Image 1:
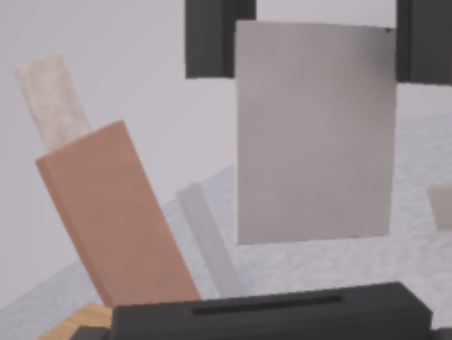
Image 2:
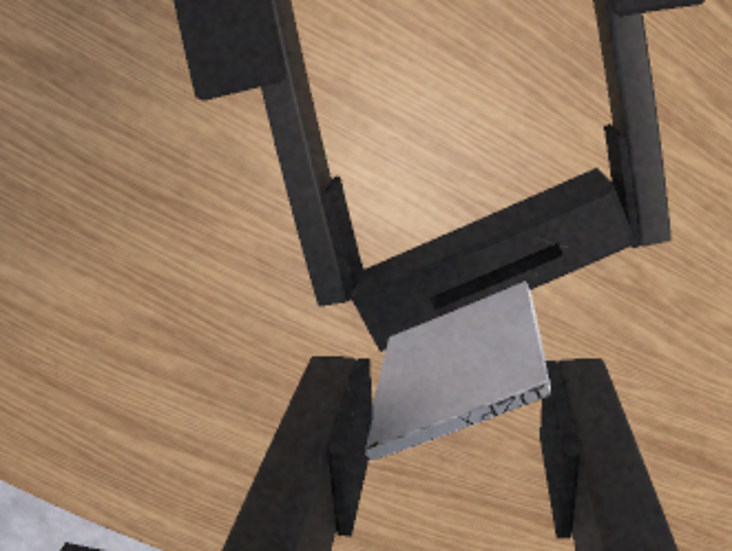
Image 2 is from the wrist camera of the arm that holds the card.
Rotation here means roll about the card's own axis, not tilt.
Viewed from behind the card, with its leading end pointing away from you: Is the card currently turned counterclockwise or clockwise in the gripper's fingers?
Counterclockwise

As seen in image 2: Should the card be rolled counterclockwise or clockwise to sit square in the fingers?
Clockwise

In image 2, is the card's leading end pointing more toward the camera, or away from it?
Away

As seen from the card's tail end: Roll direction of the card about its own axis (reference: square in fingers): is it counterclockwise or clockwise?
Counterclockwise

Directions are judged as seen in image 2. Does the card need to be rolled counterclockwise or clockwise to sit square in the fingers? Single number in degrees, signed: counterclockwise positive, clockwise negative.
-25
